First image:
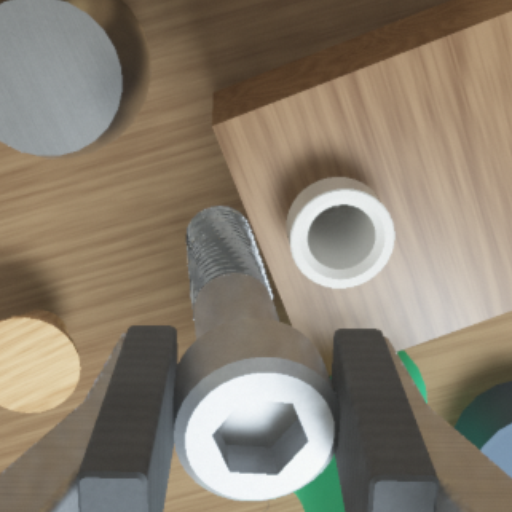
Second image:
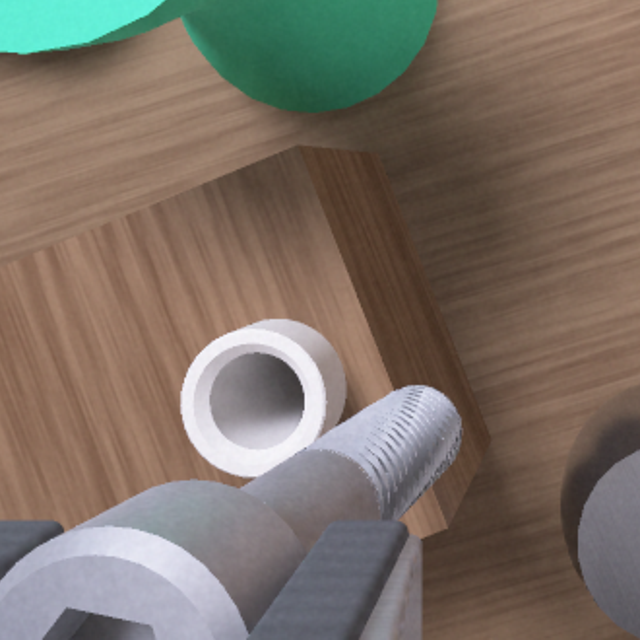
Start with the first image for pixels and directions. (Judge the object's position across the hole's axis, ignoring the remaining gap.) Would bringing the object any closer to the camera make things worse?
Yes
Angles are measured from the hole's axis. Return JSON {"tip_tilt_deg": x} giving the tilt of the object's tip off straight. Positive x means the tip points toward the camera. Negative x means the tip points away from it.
{"tip_tilt_deg": 3}
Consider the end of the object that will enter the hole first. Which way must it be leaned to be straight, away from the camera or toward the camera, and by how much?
Away from the camera, 3°
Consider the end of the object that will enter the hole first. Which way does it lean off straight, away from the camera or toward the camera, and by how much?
Toward the camera, 3°
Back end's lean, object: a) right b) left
a
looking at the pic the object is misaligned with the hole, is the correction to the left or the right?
to the right
